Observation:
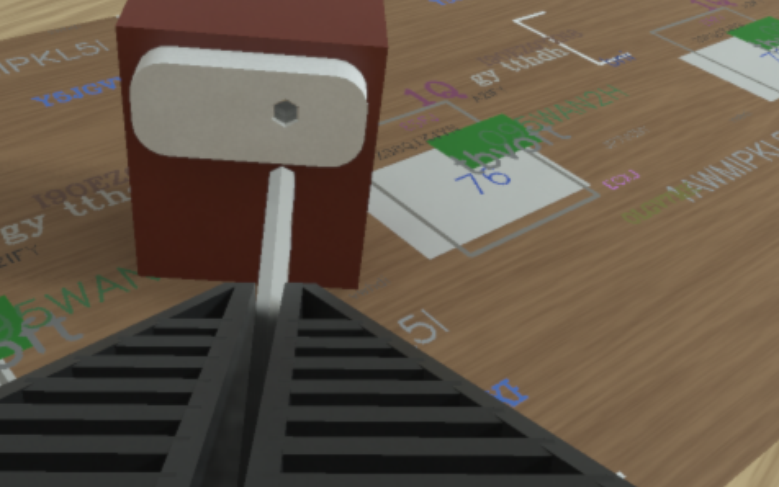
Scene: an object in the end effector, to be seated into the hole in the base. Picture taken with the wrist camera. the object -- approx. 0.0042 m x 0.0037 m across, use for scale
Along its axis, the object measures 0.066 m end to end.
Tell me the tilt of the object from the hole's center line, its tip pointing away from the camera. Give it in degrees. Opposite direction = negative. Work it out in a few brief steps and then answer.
If it were straight, the object would be seen about 33° from end-on
It's seen about 33° from end-on
Its rear end leans 33 - 33 = 0°
So: 0
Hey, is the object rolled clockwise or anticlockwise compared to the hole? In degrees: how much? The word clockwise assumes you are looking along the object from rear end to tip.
anticlockwise, 4°
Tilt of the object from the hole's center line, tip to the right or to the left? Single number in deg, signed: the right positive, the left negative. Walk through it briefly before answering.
Tip at (282, 177)
30 mm back along its center line: (271, 306)
If it were straight, that would be at (271, 306)
The difference has a component of 0.0 px to the right
At about 7.85 px/mm, that's 0.0 / 7.85 = 0.0 mm
Its rear end leans asin(0.0 / 30) = 0° that way
So: 0
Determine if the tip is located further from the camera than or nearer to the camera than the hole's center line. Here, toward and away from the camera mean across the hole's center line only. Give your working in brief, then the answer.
Tip at (282, 177), hole at (285, 113)
Gap along the axis ≈ 25.6 mm
Pushed straight in, it lands at (289, 97)
Its miss has a component of 15.8 px nearer to the camera
Scale that way ≈ 5.07 px/mm
Offset = 15.8 / 5.07 = 3.1 mm
So: nearer
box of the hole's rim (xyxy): [273, 101, 297, 124]
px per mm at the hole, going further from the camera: 5.0
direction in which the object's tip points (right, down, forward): [-0.01, -0.66, 0.75]
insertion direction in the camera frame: [-0.01, -0.66, 0.75]
